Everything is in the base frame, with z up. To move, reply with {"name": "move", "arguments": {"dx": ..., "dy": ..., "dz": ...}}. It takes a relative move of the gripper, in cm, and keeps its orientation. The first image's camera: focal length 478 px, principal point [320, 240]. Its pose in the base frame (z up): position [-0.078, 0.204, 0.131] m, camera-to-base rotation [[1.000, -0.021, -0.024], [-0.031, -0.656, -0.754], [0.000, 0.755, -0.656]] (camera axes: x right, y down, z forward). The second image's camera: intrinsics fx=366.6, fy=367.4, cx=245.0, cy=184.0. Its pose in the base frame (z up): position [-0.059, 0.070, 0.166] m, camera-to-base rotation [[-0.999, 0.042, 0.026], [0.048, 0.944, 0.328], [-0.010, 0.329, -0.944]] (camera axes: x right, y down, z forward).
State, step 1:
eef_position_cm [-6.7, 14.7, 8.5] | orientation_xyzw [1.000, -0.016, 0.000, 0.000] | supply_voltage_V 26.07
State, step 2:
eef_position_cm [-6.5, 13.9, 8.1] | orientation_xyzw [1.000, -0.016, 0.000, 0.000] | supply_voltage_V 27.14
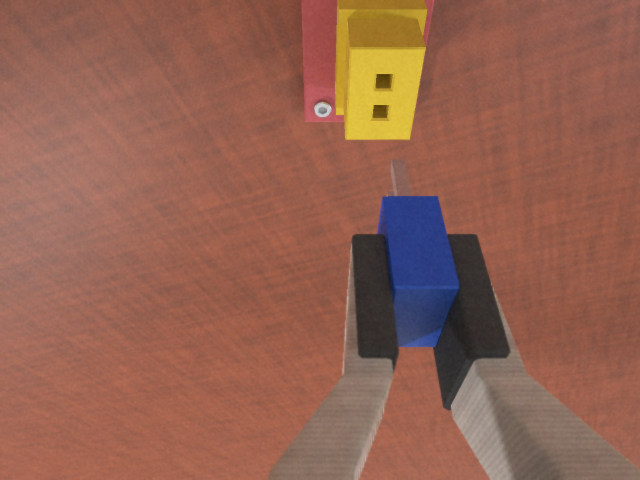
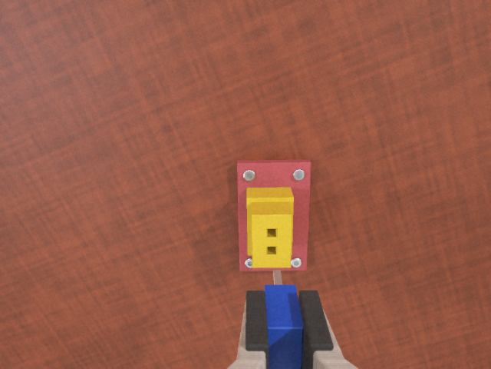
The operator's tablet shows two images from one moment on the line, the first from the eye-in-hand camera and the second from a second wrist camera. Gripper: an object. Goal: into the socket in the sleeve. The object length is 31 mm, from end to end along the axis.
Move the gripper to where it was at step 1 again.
{"name": "move", "arguments": {"dx": -0.2, "dy": 0.8, "dz": 0.4}}
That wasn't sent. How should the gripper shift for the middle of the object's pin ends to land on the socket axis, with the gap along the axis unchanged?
{"name": "move", "arguments": {"dx": 0.0, "dy": 0.0, "dz": 0.0}}
